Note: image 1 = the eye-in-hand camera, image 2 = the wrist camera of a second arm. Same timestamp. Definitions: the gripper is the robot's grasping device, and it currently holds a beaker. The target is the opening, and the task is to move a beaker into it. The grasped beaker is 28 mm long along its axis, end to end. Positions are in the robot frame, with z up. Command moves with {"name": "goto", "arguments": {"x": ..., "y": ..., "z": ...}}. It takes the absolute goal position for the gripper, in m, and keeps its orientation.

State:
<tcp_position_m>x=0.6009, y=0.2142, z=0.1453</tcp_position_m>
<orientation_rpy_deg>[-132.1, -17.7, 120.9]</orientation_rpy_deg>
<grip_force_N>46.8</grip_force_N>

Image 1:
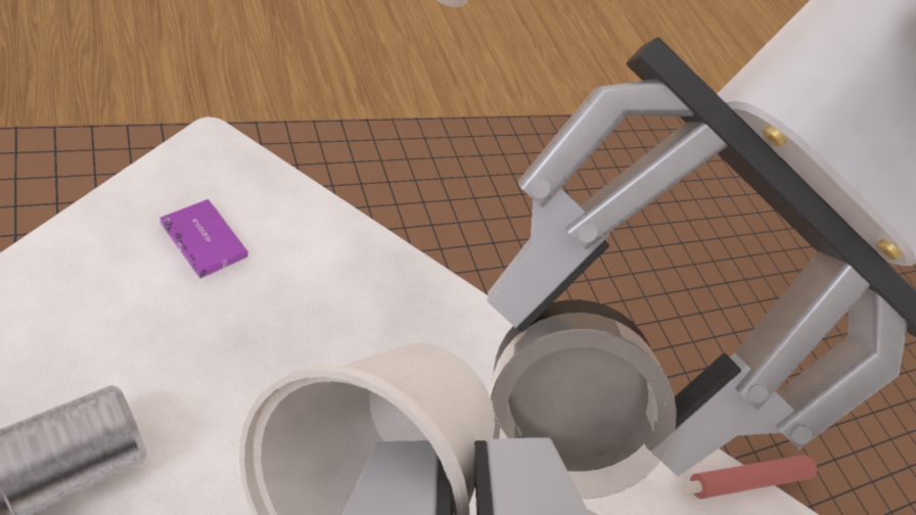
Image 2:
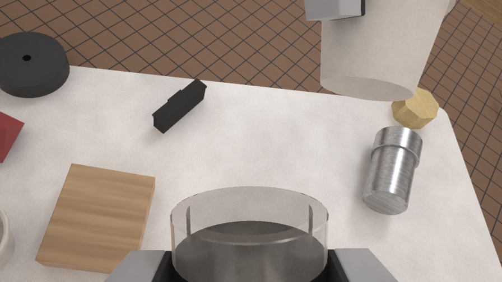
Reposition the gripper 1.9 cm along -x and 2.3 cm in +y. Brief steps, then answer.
Now at x=0.6009, y=0.2142, z=0.1453
Move by x=-0.0190, y=0.0230, z=0.0000
x: 0.6009 - 0.0190 = 0.5819
y: 0.2142 + 0.0230 = 0.2372
z: 0.1453 + 0.0000 = 0.1453
Final answer: {"name": "goto", "arguments": {"x": 0.5819, "y": 0.2372, "z": 0.1453}}
